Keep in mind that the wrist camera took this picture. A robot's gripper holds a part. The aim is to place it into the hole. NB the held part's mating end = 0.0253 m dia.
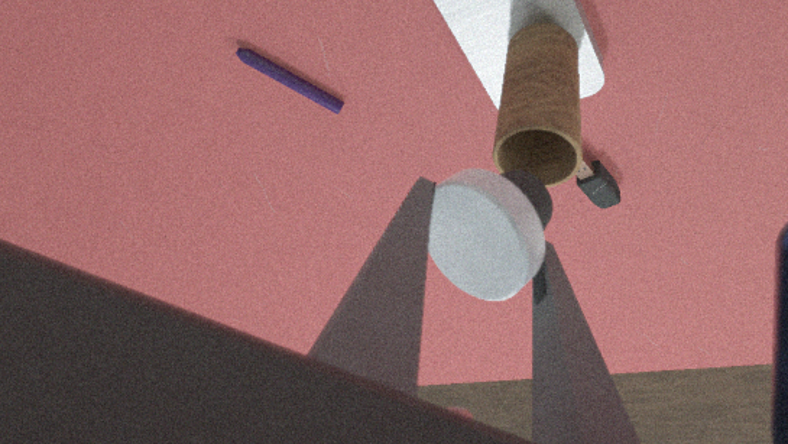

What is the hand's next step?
Tilt the part's rear end 29 deg right and 19 deg away from the camera, pivoting on its leading end. Move the part 3 mm right and 1 mm toward the camera. Then slide it straight in.
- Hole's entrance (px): (536, 159)
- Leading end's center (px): (523, 200)
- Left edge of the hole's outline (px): (497, 156)
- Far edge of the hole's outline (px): (534, 185)
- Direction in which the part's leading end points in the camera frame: [0.58, -0.32, 0.75]
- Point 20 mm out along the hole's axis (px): (534, 206)
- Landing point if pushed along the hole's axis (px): (526, 159)
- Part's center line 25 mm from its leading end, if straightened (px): (518, 271)
